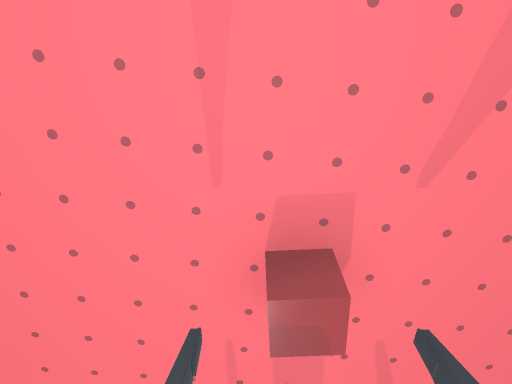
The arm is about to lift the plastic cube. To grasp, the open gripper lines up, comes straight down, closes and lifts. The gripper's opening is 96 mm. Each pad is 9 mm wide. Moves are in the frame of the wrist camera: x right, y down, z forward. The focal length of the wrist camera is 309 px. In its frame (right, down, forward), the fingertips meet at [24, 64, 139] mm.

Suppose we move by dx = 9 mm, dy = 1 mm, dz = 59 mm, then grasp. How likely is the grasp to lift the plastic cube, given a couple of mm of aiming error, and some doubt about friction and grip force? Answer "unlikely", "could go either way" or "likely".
likely

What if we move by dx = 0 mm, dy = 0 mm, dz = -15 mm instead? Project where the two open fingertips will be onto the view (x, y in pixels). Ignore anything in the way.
[195, 351] and [434, 352]
